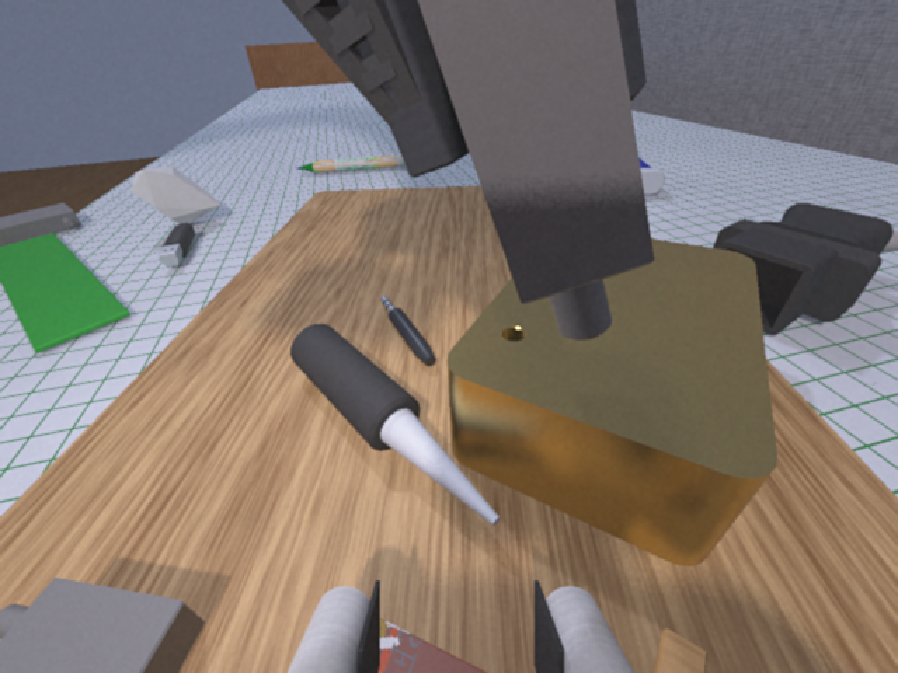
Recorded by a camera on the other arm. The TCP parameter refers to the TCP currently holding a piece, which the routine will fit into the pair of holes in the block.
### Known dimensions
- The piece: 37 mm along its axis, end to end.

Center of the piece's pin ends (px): [548, 258]
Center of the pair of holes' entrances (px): [541, 292]
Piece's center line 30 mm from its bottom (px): [483, 33]
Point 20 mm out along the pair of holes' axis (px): [549, 226]
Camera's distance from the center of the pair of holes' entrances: 11.7 cm
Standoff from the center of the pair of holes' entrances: 32.4 mm
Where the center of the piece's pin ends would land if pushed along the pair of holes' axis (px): [530, 404]
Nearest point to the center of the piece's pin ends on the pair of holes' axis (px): [555, 176]
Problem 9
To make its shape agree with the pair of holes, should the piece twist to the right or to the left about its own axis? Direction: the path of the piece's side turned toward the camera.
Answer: Left
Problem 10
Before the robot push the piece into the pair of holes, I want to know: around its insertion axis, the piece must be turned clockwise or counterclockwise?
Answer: Clockwise
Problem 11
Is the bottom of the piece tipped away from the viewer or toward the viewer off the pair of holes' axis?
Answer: Toward
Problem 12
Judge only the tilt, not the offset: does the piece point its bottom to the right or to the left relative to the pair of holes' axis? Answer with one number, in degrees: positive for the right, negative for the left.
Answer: 21
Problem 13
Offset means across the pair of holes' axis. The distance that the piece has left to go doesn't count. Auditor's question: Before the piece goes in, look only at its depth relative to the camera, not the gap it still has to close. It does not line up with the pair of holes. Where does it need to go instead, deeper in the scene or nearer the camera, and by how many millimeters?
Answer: Deeper in the scene, 43.6 mm
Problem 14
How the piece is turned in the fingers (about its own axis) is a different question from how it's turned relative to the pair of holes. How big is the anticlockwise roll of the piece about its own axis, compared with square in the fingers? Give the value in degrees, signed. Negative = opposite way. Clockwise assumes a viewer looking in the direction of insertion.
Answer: 29
